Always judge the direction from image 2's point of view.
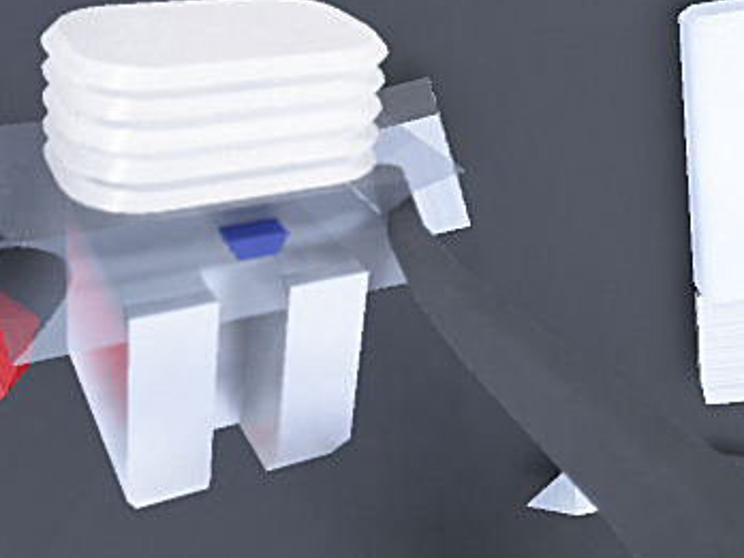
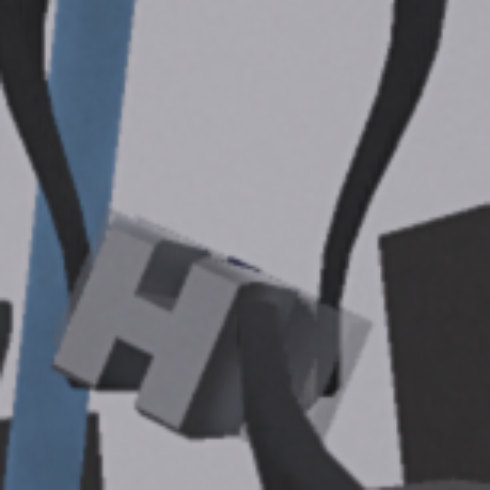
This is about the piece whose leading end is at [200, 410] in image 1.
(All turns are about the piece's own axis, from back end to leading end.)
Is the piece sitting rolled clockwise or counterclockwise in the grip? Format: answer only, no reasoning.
Clockwise
